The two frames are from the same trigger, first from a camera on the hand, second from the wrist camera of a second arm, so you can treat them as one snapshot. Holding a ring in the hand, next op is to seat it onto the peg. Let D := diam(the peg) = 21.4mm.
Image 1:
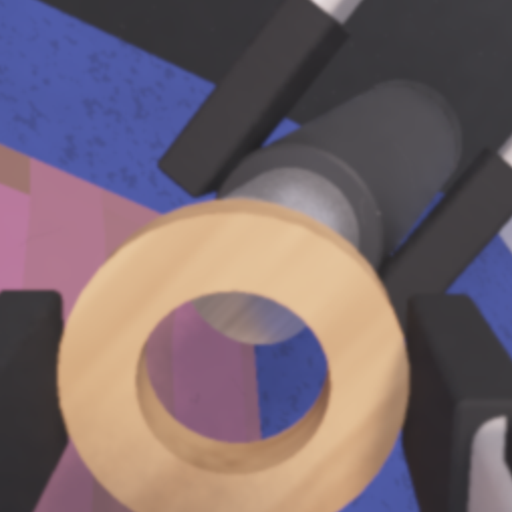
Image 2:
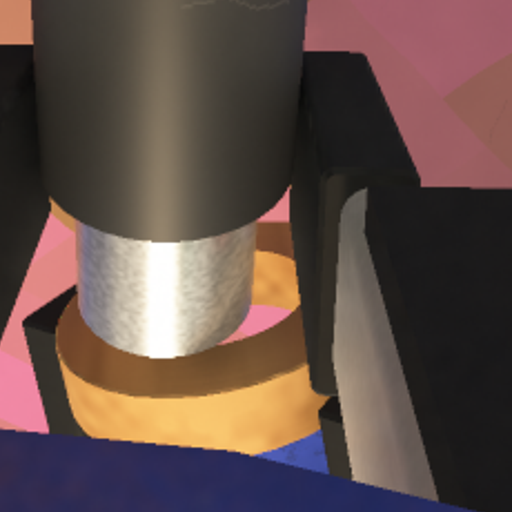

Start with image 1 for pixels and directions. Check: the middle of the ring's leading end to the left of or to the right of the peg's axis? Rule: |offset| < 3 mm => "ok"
ok

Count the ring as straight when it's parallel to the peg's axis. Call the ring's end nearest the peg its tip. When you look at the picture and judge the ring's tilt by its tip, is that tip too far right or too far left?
The tip is too far left.

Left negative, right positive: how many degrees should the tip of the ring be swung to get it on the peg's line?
19°

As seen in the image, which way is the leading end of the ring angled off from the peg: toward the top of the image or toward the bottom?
bottom

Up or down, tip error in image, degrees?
Down 3°

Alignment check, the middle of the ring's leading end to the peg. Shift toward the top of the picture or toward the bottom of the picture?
Up

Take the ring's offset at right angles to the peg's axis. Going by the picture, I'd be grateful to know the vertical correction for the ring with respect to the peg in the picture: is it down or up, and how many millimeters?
Up, 9.9 mm
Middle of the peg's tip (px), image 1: (250, 272)
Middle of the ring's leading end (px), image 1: (236, 359)
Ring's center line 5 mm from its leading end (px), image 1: (234, 373)
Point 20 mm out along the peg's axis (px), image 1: (189, 324)
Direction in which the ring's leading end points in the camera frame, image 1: [0.01, -0.23, 0.97]
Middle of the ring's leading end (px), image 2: (217, 294)
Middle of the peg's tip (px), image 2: (165, 291)
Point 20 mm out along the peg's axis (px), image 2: (163, 407)
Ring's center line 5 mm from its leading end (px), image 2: (224, 328)
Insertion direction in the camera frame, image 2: [0.04, -0.89, -0.45]
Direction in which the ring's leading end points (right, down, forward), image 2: [-0.18, -0.96, -0.21]
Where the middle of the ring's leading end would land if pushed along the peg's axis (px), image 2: (219, 252)
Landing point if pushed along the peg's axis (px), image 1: (255, 339)

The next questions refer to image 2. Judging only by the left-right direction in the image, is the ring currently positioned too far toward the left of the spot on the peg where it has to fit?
No

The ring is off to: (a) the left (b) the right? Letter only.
b
